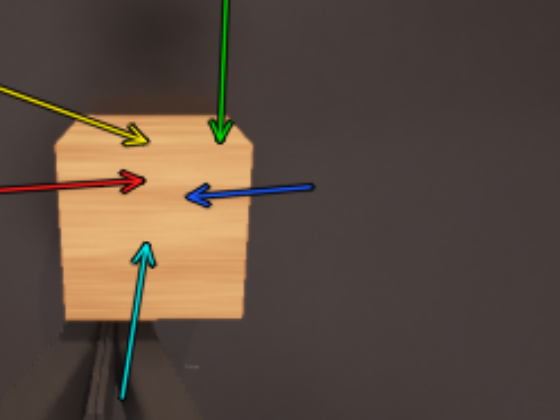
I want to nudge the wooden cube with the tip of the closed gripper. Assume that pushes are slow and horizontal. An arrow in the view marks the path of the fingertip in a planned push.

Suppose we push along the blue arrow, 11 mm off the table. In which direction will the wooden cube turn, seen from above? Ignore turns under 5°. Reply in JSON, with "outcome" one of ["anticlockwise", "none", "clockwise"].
{"outcome": "none"}

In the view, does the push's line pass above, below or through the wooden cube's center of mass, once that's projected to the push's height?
Through it

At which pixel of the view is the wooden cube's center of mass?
[154, 207]

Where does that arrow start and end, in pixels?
From [311, 187] to [189, 197]
